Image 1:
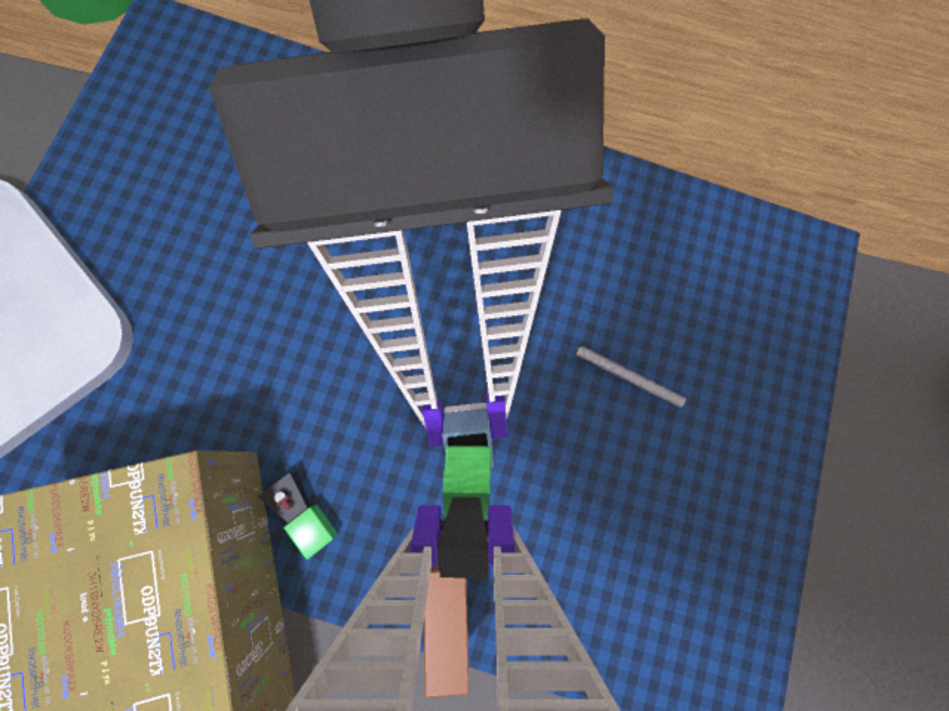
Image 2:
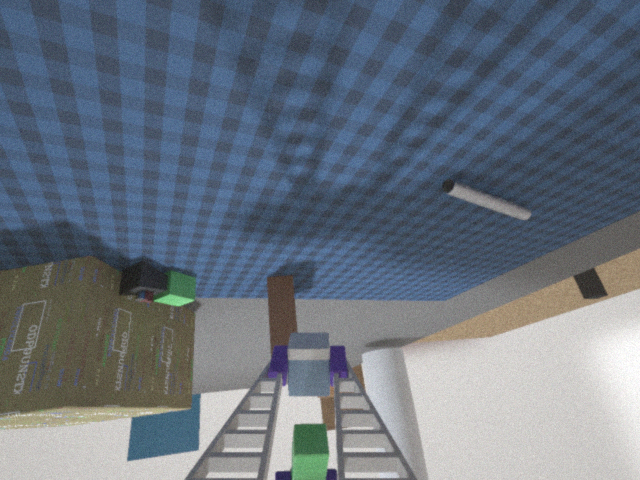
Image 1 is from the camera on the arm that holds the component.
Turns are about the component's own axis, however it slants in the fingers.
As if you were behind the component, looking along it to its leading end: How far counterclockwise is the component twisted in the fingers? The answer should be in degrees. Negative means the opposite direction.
0

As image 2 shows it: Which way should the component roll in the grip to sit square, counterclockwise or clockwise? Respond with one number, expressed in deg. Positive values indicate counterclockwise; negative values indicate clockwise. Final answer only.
0

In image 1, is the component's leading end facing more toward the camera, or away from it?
Away
